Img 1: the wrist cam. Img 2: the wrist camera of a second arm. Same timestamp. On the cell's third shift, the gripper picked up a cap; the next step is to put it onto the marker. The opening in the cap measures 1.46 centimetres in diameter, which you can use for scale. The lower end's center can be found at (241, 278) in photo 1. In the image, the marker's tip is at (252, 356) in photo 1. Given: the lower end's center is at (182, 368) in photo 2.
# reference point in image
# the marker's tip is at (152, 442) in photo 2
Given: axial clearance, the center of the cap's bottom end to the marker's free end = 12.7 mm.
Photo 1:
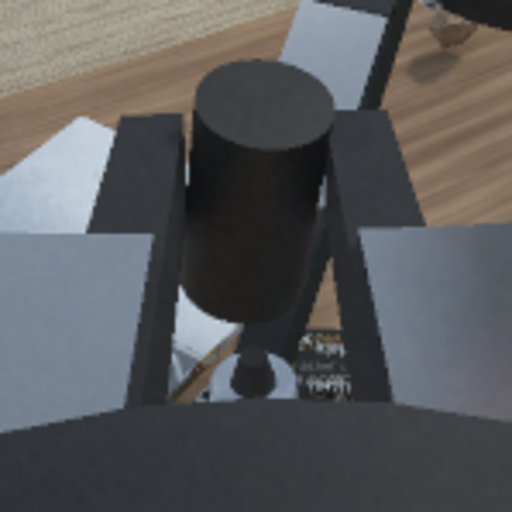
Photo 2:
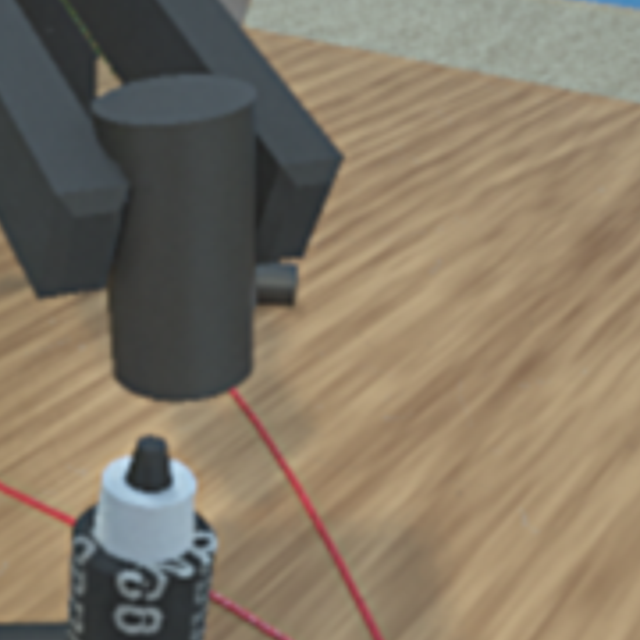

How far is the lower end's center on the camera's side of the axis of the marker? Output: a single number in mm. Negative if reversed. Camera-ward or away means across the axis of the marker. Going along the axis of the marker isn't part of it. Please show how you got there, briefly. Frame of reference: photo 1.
Photo 1: lower end at (241, 278), marker at (252, 356)
Photo 2: lower end at (182, 368), marker at (152, 442)
Let g be the gap along the axis, d the offset away from photo 1's camera, and s the offset to the right in photo 1
s ≈ -1.4 mm
In photo 1 it looks 11.1 mm out along the axis: 0.66 g + 0.75 d = 11.1
In photo 2 it looks 9.5 mm out along the axis: 0.85 g - 0.46 d - 0.26 s = 9.5
Solving: g = 12.7 mm, d = 3.6 mm
So: -3.6
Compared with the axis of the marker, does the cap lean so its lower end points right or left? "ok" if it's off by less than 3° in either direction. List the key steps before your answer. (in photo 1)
Lower end at (241, 278)
30 mm back along its center line: (262, 119)
If it were straight, that would be at (236, 111)
The difference has a component of 26.3 px right
At about 7.95 px/mm, that's 26.3 / 7.95 = 3.3 mm
Its rear end leans asin(3.3 / 30) = 6° that way, so its lower end points left
So: Left
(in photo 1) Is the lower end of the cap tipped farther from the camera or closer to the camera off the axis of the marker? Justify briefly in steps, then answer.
If it were straight, the cap would be seen about 45° from end-on
It's seen about 42° from end-on
Its rear end leans 45 - 42 = 3° closer to the camera, so its lower end points farther from the camera
So: Farther
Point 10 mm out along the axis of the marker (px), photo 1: (251, 309)
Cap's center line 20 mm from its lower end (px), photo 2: (177, 213)
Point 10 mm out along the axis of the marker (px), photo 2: (157, 376)
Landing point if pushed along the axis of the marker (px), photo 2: (174, 454)
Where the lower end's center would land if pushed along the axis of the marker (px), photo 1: (243, 338)
